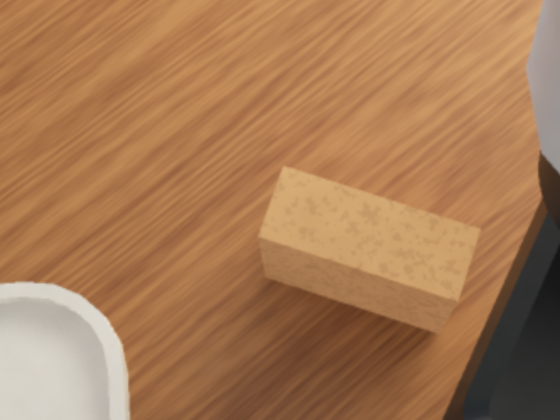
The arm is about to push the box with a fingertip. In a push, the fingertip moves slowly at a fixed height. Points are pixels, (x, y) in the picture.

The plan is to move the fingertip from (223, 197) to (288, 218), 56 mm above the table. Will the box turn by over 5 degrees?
No
